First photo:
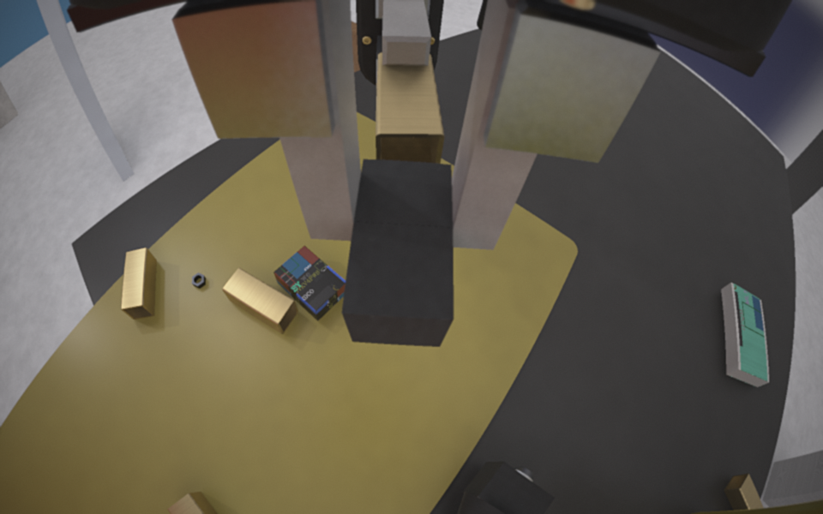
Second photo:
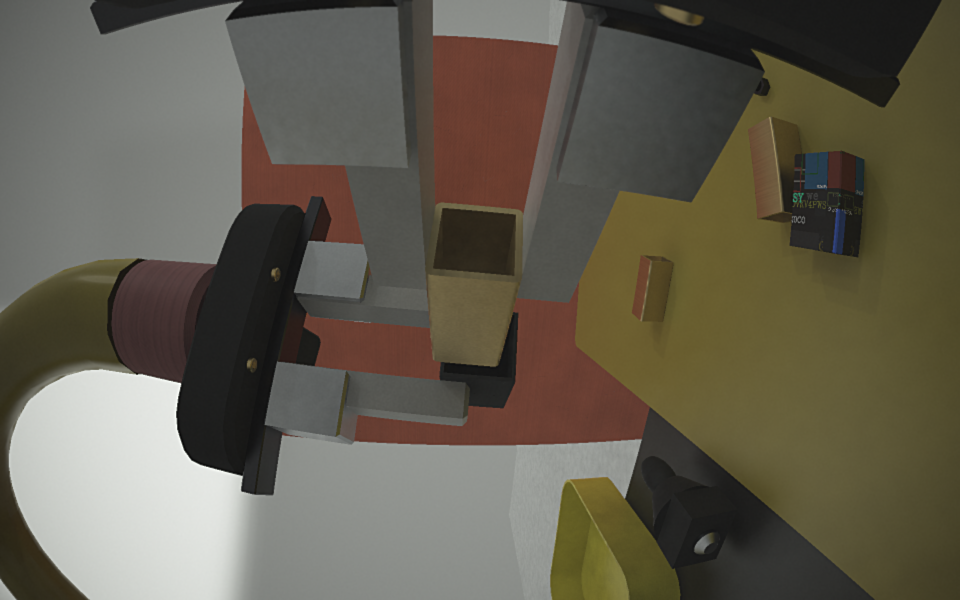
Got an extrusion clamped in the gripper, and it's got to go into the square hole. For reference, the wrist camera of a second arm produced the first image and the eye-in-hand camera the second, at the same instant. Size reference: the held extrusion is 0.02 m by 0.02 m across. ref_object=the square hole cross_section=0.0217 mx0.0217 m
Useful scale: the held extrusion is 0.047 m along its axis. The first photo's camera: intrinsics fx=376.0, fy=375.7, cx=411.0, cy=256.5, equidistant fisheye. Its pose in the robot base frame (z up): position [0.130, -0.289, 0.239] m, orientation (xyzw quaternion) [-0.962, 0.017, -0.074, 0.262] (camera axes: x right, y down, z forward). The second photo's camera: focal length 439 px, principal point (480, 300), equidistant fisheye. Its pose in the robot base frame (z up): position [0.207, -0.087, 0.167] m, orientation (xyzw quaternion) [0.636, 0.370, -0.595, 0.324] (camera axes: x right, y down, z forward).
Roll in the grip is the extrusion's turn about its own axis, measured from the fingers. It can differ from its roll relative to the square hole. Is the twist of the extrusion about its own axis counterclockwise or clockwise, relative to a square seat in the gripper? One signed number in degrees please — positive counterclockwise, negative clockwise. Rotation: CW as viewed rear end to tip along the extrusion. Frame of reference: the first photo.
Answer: 0

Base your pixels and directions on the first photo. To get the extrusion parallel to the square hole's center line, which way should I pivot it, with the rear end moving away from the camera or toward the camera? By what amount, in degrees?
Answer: 1 degree toward

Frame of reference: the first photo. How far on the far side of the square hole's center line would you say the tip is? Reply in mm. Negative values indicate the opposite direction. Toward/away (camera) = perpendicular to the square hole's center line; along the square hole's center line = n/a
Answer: -4.0

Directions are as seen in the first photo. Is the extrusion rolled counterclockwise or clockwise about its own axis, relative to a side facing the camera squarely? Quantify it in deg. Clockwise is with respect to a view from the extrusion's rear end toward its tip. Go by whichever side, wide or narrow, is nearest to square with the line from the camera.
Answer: 5 degrees counterclockwise
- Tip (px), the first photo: (408, 157)
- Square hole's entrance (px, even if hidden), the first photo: (405, 187)
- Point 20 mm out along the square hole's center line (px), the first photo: (408, 141)
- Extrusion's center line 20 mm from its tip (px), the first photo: (406, 116)
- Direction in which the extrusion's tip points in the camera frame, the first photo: [0.05, 0.87, -0.48]
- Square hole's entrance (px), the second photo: (480, 343)
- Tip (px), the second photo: (468, 333)
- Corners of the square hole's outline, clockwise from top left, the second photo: (450, 310), (514, 315), (511, 377), (443, 372)
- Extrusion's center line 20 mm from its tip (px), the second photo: (471, 301)
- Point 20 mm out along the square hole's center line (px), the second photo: (482, 319)
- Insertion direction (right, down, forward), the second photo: [-0.03, 0.42, 0.91]
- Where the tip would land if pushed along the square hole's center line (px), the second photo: (467, 343)
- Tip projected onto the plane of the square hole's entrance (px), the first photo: (407, 179)
